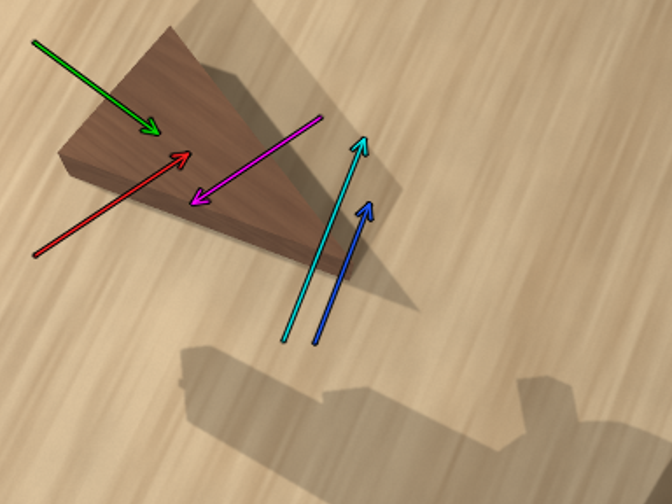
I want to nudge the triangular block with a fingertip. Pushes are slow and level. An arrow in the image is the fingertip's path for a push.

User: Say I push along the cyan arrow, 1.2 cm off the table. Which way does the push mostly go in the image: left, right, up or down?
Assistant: up

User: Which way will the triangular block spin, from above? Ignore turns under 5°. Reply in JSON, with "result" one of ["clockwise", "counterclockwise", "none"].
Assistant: {"result": "counterclockwise"}
